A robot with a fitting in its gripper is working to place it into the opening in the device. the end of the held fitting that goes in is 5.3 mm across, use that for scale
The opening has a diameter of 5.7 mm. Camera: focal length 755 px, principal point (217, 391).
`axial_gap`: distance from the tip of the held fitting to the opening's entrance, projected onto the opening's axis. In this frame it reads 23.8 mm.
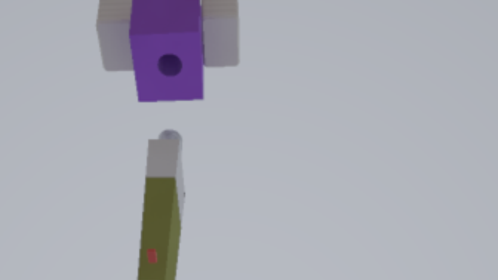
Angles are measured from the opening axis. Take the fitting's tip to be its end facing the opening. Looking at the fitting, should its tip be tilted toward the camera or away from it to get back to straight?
away
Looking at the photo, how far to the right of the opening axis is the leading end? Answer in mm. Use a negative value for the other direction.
0.8
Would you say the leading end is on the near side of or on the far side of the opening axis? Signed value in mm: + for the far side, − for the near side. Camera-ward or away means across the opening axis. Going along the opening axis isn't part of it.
2.2
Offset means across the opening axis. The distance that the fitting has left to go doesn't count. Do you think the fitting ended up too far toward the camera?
No
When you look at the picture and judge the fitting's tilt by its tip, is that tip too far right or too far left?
The tip is too far right.
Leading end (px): (170, 139)
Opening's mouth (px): (169, 65)
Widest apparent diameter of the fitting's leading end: 25 px
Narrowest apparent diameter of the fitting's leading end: 20 px
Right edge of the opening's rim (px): (182, 66)
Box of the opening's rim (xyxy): [157, 53, 182, 76]
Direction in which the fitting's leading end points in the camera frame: [0.03, -0.85, 0.53]
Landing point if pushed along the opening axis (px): (172, 74)
